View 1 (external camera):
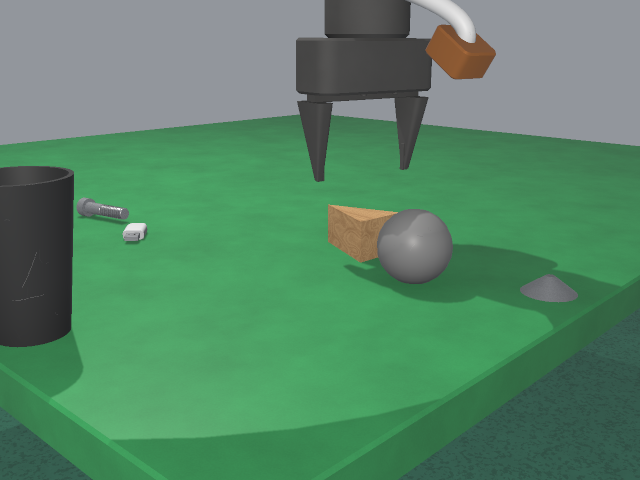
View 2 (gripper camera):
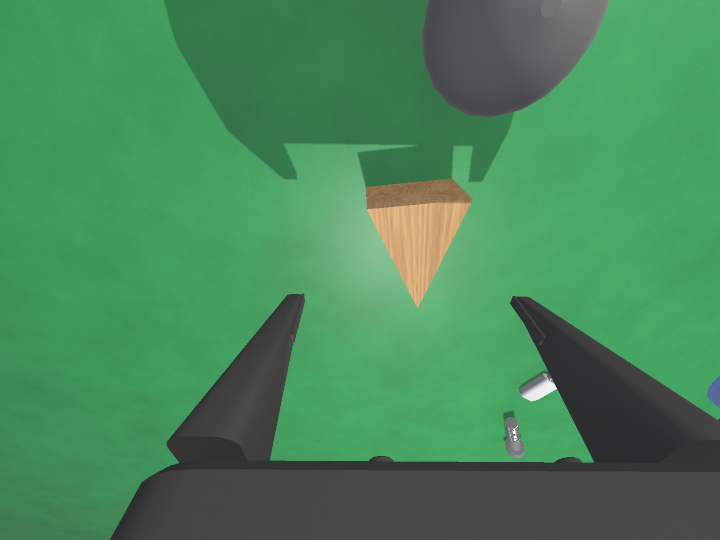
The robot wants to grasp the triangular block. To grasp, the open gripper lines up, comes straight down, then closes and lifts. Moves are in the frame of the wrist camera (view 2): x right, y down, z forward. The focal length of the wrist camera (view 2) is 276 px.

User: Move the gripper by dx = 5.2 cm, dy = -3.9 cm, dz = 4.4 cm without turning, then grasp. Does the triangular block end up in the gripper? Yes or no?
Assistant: No
